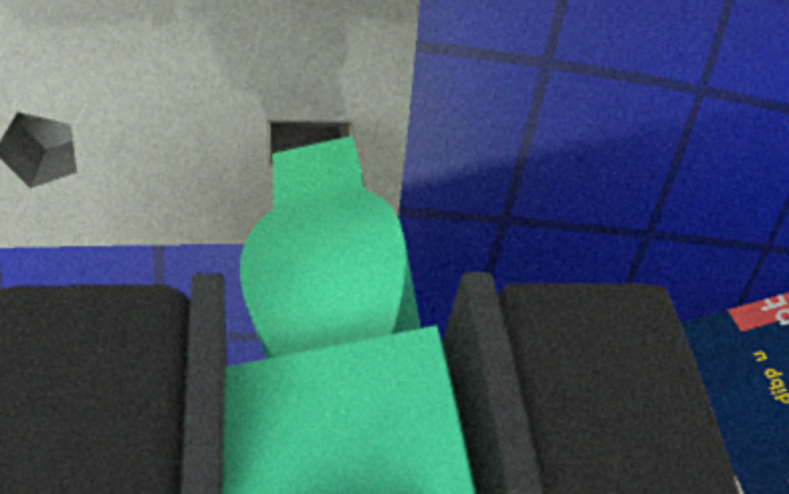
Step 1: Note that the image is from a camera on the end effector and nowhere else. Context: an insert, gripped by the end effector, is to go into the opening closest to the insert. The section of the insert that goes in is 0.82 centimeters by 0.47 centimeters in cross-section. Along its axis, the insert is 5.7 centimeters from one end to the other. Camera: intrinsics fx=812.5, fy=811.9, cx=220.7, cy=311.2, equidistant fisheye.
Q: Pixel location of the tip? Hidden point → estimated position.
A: [317, 163]
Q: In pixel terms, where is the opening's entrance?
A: [309, 144]
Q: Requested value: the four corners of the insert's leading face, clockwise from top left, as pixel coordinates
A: [275, 153], [351, 136], [359, 173], [285, 190]
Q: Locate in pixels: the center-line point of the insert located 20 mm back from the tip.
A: [331, 284]
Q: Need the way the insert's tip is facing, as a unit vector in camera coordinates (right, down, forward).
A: [0.04, -0.63, 0.77]
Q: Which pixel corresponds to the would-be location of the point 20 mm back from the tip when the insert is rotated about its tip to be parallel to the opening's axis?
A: [337, 284]
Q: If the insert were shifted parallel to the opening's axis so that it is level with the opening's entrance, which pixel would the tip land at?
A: [312, 133]
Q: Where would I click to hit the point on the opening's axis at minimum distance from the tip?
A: [314, 175]
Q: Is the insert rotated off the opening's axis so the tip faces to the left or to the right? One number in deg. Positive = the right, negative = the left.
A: 1.5
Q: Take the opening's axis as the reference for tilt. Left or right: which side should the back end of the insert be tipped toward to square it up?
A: Right
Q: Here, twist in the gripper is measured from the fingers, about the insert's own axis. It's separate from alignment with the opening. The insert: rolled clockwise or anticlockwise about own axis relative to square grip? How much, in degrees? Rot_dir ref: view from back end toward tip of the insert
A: 15.5° anticlockwise
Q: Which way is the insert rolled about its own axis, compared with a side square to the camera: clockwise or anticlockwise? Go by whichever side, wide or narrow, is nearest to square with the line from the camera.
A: Anticlockwise
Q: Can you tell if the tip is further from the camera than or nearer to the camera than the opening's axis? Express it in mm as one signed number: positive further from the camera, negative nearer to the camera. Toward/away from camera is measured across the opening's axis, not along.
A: -1.4
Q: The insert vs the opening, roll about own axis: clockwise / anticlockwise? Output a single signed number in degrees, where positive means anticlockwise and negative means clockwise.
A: 15.4
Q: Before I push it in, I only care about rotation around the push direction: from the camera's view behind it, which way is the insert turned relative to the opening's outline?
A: Counterclockwise
